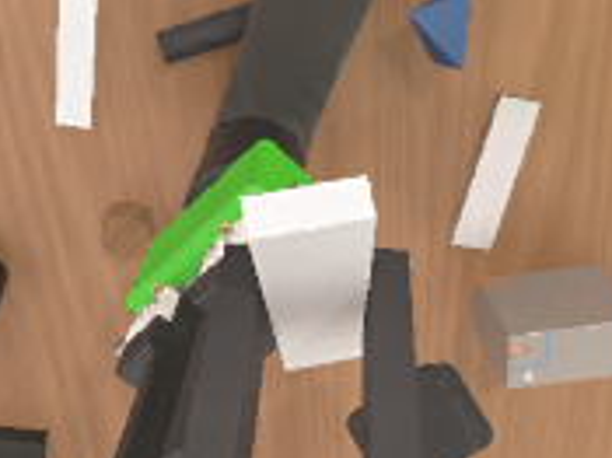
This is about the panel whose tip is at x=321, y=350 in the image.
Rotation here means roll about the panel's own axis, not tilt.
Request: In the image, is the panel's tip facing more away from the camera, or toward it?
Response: Away

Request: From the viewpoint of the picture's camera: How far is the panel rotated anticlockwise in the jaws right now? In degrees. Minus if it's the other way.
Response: 13

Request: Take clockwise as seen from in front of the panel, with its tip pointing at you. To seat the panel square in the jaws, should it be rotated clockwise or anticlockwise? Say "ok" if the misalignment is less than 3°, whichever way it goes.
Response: Anticlockwise

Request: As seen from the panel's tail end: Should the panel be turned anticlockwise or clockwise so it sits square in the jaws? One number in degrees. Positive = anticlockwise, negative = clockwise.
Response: -13
